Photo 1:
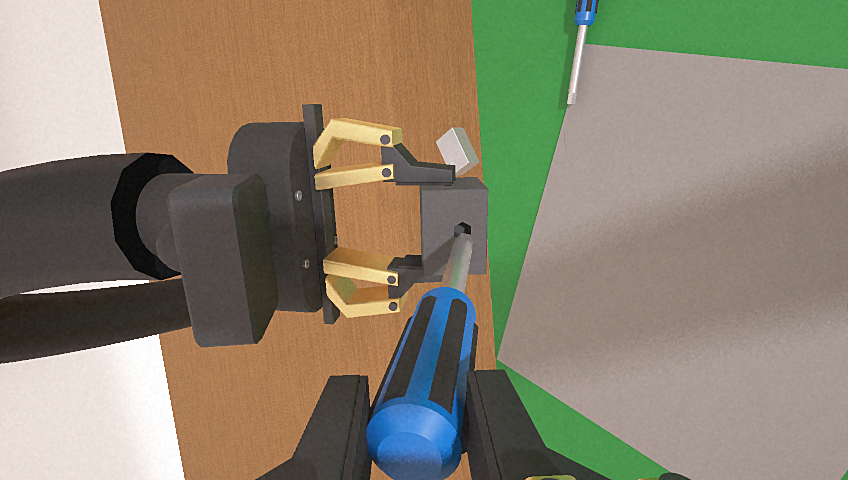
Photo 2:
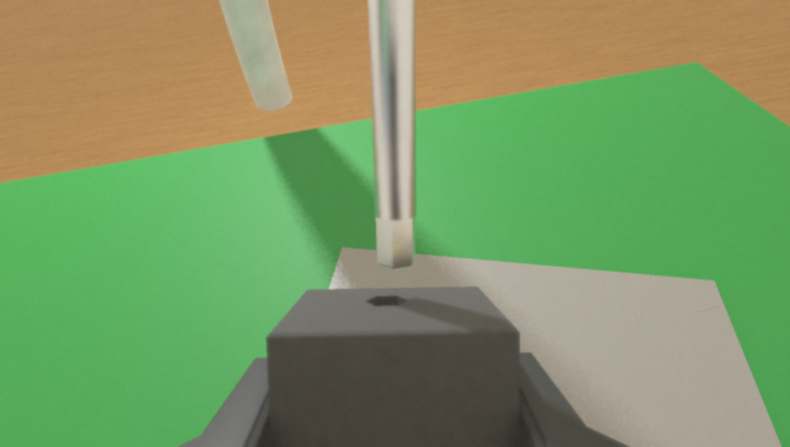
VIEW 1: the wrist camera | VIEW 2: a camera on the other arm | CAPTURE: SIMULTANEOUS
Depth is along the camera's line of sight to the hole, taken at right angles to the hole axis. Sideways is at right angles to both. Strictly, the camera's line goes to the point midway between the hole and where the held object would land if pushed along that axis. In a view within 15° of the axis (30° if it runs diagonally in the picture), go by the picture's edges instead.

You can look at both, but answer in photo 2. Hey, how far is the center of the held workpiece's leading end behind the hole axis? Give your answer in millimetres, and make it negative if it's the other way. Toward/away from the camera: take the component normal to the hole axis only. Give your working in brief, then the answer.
Photo 2: tip at (396, 262), hole at (386, 300)
Photo 1: tip at (464, 240), hole at (462, 231)
Let g be the gap along the axis, d the offset away from photo 2's camera, and s the offset to the right in photo 2
s ≈ 2.2 mm
In photo 2 it looks 7.7 mm out along the axis: 0.96 g + 0.27 d = 7.7
In photo 1 it looks -1.0 mm across the axis (right is positive): 0.92 d - 0.38 s = -1.0
Solving: g = 8.1 mm, d = -0.2 mm
Answer: -0.2
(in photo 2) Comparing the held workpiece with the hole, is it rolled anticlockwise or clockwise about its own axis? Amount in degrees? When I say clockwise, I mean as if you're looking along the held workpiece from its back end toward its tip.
anticlockwise, 19°
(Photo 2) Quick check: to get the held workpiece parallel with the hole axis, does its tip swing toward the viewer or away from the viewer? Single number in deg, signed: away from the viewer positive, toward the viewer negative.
-11
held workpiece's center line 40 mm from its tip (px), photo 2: (392, 50)
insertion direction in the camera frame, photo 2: [0.02, 1.00, 0.08]
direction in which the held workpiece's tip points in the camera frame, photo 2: [0.02, 0.96, 0.27]
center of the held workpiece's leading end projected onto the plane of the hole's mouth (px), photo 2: (397, 300)
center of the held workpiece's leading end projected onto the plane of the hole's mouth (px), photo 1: (462, 235)
